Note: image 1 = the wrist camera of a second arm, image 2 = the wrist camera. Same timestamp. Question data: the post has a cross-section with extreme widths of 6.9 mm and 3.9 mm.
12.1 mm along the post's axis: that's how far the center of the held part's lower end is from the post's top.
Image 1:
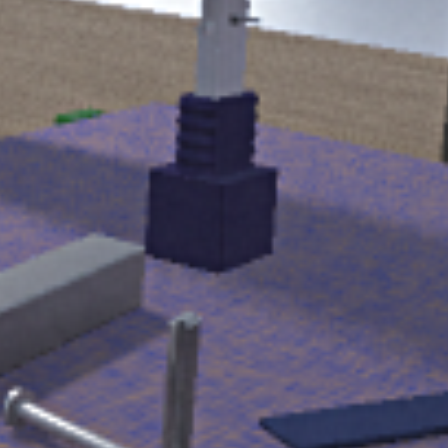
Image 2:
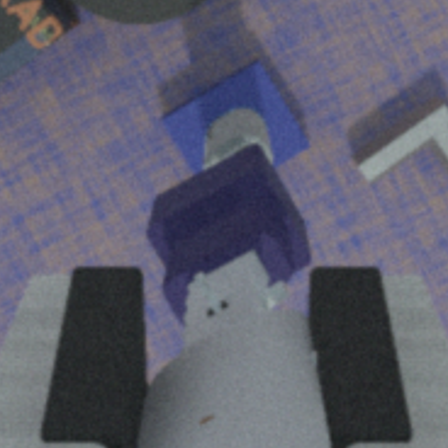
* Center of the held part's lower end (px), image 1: (208, 254)
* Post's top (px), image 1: (185, 316)
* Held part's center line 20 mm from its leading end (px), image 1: (216, 140)
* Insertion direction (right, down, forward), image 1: [-0.04, 0.98, 0.21]
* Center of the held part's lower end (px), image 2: (229, 211)
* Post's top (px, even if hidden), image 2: (240, 210)
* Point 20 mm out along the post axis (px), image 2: (242, 248)
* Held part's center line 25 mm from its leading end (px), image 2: (228, 273)
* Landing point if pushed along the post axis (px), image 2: (229, 191)
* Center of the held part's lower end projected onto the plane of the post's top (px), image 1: (203, 321)

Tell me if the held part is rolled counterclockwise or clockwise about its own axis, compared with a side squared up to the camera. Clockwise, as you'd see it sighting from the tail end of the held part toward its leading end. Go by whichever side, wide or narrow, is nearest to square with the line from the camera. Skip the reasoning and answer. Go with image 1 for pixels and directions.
Clockwise

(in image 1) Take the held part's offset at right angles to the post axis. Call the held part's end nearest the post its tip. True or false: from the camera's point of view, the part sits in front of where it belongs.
True

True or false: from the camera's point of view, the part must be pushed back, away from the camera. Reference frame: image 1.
True

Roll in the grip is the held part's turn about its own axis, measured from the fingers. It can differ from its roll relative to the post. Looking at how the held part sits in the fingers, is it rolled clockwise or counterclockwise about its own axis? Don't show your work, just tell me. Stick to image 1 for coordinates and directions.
Counterclockwise

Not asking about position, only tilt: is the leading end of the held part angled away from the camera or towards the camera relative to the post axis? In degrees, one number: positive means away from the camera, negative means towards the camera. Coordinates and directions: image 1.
-2

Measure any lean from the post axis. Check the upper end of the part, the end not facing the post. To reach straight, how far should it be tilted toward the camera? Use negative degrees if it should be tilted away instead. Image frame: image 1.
2°

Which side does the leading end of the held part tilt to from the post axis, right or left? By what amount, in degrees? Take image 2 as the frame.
1 deg right
